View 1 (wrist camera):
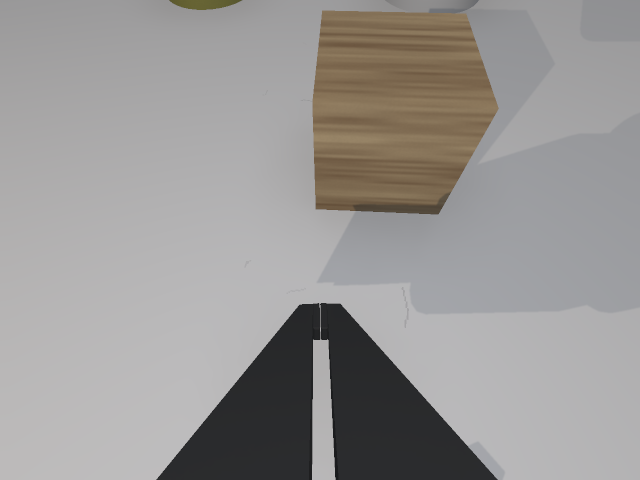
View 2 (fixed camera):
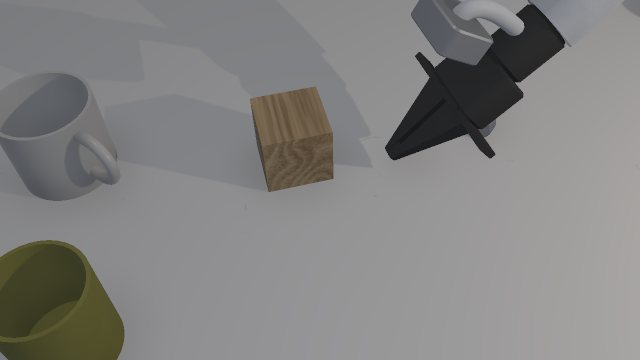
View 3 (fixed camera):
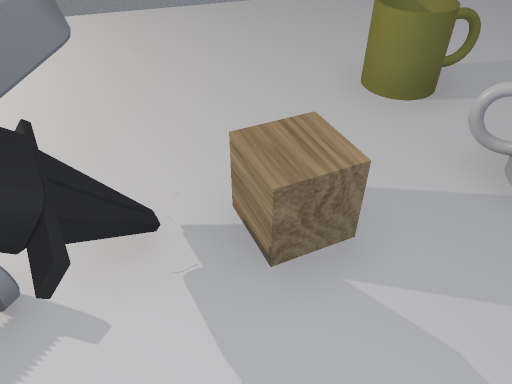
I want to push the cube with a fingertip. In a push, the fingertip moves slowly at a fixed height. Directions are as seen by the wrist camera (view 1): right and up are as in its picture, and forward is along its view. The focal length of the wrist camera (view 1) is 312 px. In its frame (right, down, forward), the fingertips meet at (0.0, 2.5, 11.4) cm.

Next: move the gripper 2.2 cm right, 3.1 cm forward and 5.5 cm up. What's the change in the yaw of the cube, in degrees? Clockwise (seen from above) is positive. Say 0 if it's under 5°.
0
